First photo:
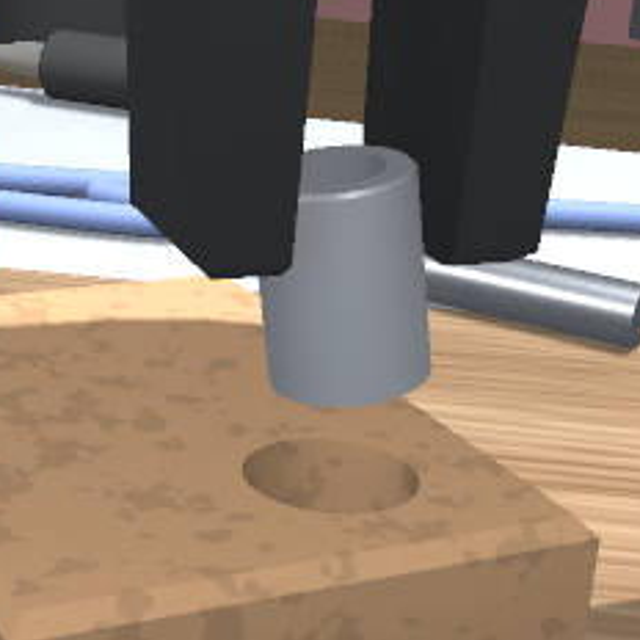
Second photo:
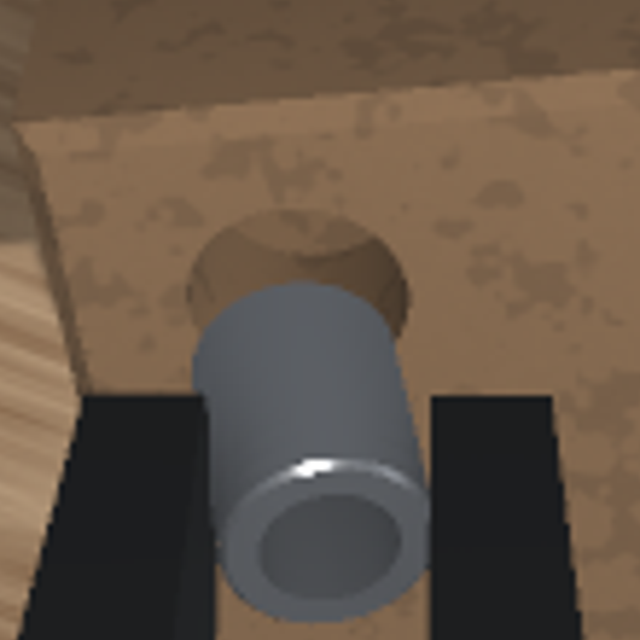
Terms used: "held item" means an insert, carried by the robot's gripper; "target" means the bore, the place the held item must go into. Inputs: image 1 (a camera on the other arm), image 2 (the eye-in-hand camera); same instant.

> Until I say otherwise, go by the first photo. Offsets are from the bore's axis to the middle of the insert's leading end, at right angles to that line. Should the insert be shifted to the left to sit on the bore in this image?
Yes

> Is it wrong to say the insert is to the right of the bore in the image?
No

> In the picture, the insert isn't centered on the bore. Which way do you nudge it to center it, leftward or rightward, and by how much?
Leftward, 0.8 mm

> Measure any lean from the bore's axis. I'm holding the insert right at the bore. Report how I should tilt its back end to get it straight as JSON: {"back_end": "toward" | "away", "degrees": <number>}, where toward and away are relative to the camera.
{"back_end": "away", "degrees": 4}

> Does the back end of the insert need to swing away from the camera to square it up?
Yes

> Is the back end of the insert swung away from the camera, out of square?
No

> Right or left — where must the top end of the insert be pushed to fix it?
It must be pushed to the right.

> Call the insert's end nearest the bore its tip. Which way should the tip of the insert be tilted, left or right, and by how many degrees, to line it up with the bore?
Left, 9 degrees

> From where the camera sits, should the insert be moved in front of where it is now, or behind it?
behind

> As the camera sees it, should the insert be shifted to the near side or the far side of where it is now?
the far side

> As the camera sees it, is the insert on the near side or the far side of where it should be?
the near side
